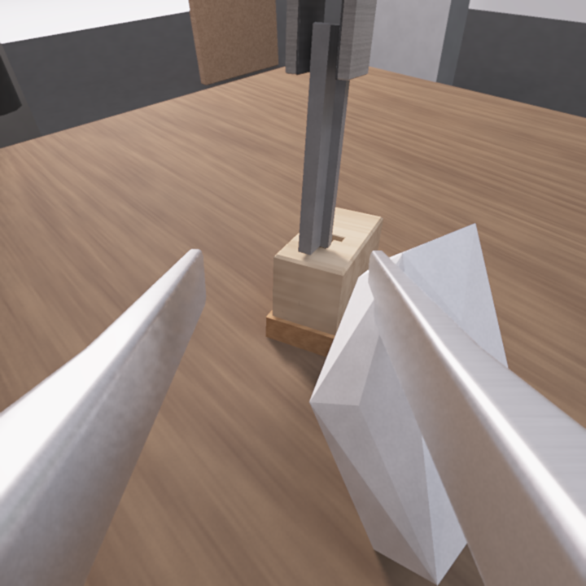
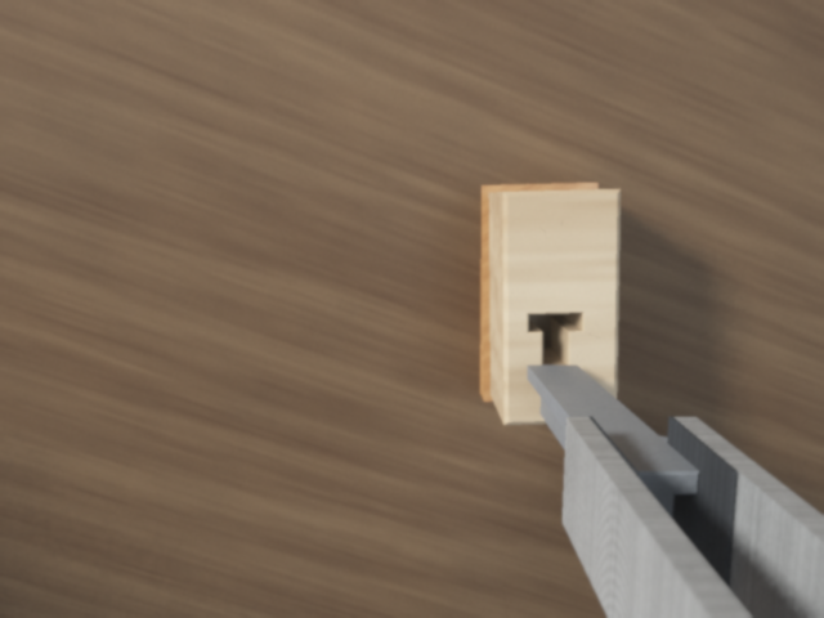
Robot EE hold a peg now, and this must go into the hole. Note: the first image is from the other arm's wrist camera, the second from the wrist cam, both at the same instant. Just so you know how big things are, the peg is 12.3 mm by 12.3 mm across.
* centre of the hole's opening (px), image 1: [324, 239]
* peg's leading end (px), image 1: [310, 247]
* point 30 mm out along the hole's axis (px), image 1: [331, 168]
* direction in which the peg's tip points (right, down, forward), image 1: [-0.06, 0.84, 0.53]
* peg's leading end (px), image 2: [551, 389]
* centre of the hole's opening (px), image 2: [555, 340]
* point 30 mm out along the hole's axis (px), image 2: [585, 369]
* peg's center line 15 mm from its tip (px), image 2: [564, 405]
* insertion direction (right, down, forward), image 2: [-0.01, -0.15, 0.99]
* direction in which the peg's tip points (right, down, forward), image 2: [-0.01, -0.13, 0.99]
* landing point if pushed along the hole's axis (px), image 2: [550, 387]
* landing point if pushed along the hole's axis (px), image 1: [310, 251]
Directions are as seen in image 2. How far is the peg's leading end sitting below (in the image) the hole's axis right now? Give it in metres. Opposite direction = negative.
0.012
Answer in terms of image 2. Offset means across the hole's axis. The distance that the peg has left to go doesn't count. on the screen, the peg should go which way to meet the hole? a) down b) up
b
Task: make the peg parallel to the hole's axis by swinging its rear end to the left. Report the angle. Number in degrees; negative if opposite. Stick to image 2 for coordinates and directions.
0.1
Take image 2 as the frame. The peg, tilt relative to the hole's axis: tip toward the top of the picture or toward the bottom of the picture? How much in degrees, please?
down, 1.2°
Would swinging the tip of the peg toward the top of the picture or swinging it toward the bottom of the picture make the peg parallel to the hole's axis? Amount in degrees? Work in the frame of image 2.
up, 1.2°
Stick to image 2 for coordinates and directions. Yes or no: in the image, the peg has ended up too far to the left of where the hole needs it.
Yes
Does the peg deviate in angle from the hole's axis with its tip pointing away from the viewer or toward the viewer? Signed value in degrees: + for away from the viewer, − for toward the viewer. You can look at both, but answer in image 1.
-1.1
